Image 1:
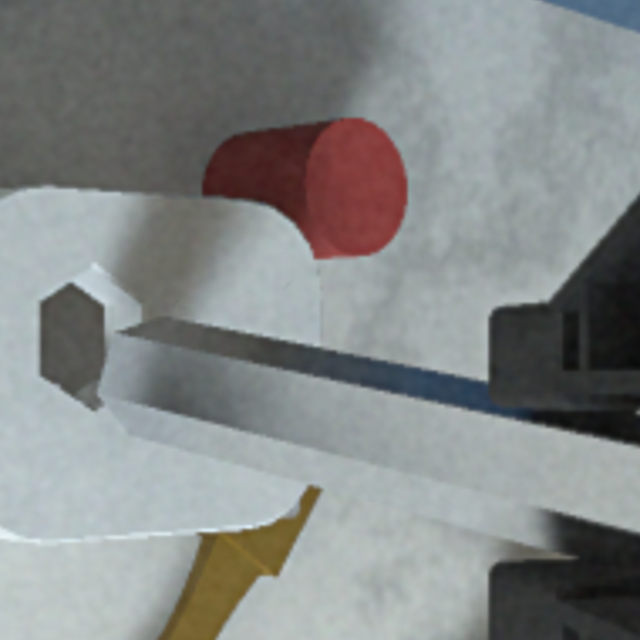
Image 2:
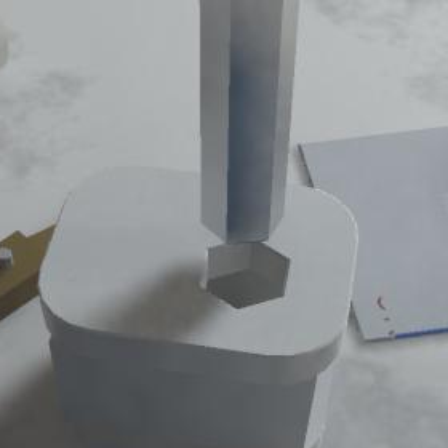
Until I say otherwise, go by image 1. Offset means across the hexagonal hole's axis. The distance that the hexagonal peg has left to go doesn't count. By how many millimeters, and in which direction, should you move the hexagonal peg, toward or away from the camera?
1.3 mm toward the camera
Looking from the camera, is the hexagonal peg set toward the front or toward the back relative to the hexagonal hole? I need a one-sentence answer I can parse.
It is set toward the back.
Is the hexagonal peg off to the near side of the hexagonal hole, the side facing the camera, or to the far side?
far
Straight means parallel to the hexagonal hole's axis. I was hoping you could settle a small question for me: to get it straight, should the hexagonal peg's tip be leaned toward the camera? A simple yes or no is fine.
No
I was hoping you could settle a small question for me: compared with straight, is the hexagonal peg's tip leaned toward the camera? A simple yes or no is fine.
Yes
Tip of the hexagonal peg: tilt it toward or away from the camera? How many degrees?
Away, 2.2°
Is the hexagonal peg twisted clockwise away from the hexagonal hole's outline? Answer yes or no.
Yes
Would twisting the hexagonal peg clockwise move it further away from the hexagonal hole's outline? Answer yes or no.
Yes
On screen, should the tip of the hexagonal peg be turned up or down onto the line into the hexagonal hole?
down
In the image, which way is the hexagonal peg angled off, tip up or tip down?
Tip up
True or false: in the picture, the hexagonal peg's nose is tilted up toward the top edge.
True
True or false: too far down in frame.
True
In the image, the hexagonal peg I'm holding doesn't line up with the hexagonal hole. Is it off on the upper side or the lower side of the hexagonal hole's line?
lower
